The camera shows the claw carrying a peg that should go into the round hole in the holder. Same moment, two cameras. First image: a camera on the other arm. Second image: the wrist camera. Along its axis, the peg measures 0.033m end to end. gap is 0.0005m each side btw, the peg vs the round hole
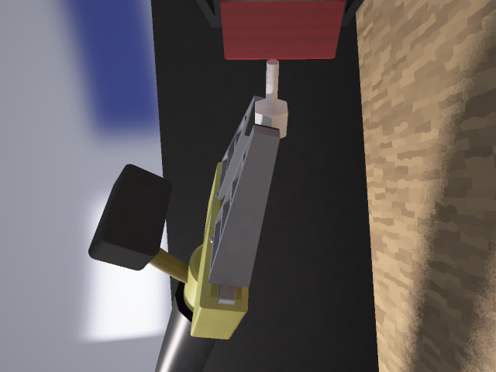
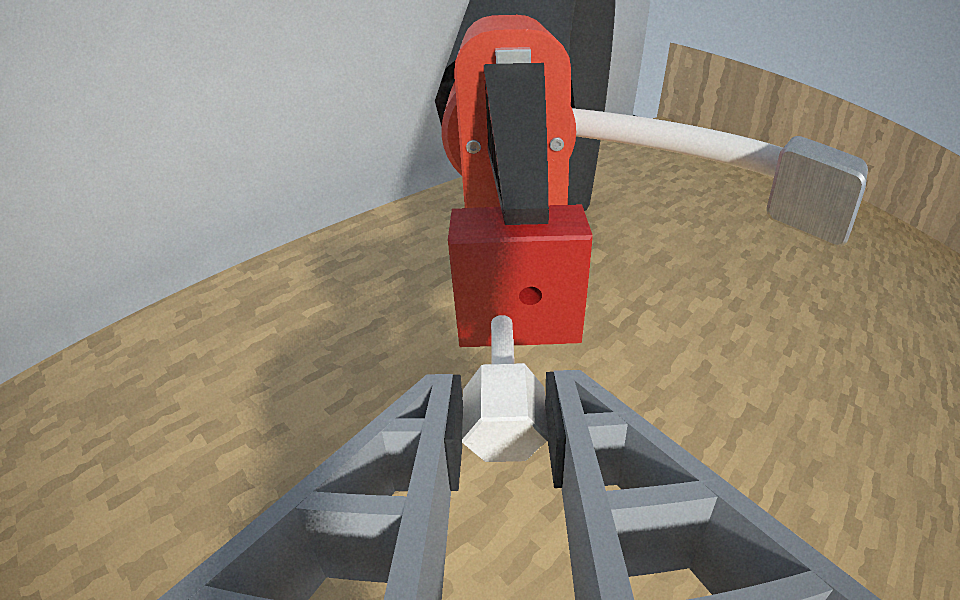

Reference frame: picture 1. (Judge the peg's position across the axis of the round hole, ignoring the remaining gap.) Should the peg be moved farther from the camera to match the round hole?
No

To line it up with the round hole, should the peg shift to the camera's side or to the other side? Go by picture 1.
the camera's side

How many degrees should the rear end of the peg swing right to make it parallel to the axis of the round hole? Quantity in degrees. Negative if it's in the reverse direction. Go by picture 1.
0.0

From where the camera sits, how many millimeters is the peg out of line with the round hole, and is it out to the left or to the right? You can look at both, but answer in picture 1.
0.8 mm, to the left

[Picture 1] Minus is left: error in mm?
-0.8 mm

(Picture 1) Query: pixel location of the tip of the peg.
(272, 62)

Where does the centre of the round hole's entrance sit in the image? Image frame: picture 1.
(275, 41)

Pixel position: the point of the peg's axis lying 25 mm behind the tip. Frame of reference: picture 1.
(270, 116)

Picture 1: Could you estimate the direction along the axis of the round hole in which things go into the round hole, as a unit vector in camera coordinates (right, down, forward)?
[-0.01, -0.68, -0.73]

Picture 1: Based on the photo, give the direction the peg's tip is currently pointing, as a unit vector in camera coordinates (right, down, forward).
[-0.01, -0.68, -0.73]

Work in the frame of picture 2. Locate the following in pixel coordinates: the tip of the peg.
(501, 323)

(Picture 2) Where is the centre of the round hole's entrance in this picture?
(530, 295)

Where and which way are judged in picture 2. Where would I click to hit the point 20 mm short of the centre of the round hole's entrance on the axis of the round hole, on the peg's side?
(536, 352)

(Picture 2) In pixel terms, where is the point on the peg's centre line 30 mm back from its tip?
(504, 428)

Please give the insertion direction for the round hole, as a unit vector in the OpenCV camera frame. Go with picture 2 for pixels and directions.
[0.01, -0.62, 0.78]

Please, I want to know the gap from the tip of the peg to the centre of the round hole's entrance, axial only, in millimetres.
10.4 mm

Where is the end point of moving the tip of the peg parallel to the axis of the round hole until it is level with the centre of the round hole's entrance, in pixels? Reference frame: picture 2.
(500, 295)

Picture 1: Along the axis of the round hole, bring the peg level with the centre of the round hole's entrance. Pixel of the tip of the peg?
(273, 33)
